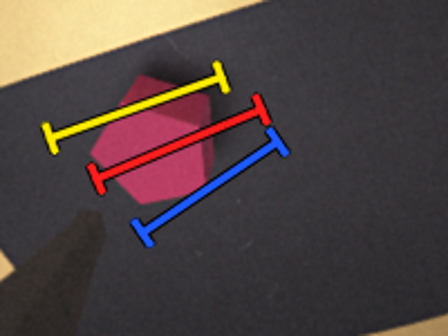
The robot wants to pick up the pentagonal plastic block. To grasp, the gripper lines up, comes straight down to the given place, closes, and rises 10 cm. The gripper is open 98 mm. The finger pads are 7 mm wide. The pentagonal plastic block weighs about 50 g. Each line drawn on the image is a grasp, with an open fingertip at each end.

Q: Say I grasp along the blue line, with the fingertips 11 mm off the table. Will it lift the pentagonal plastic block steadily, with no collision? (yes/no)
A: no
